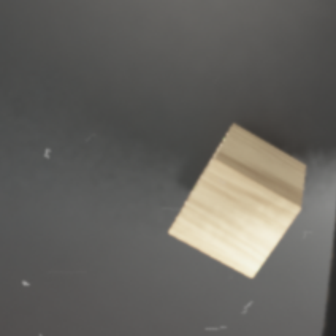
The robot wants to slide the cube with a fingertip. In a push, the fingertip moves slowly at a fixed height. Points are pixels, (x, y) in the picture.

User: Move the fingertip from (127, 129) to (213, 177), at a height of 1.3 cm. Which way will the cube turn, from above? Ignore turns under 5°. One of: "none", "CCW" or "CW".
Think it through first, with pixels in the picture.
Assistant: In the picture, it goes mostly right.
The center of mass is at (242, 196).
The push's line passes through the center of mass.
Pushing right, through the center of mass, slides it with almost no turn.
Answer: none
